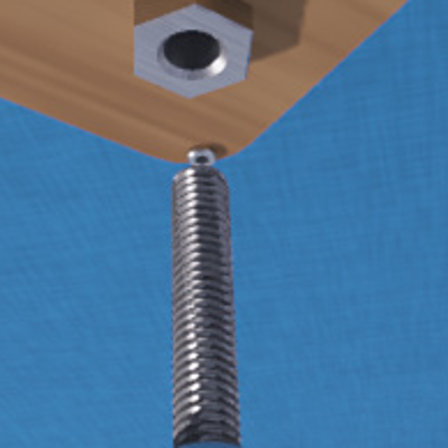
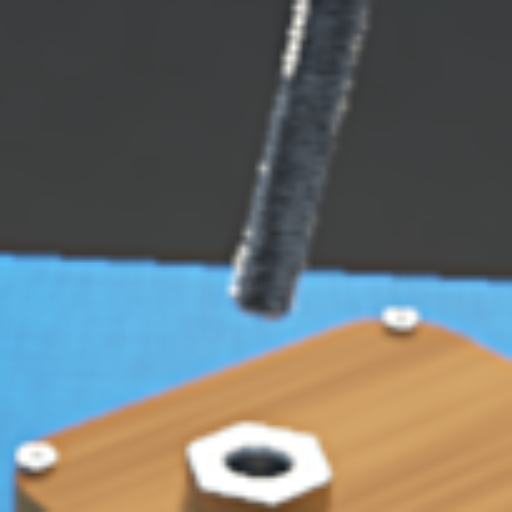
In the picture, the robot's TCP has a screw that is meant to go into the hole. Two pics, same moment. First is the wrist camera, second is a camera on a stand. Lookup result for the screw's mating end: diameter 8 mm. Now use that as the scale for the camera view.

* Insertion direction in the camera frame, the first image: [-0.03, -0.89, 0.46]
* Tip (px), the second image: (261, 305)
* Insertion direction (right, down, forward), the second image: [-0.04, 0.89, 0.46]
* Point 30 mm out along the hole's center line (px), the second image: (270, 249)
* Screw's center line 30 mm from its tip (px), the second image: (314, 87)
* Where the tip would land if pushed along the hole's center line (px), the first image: (197, 58)
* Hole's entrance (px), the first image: (192, 55)
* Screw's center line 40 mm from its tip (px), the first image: (206, 429)
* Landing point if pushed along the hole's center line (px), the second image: (252, 464)
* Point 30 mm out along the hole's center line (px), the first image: (194, 227)
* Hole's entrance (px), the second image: (258, 461)
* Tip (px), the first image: (200, 184)
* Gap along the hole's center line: 23 mm
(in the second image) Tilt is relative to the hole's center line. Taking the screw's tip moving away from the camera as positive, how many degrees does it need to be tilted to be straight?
-3°
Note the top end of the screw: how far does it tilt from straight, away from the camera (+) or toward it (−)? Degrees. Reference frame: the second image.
-3°
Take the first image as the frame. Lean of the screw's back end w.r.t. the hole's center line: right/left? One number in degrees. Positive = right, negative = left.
0
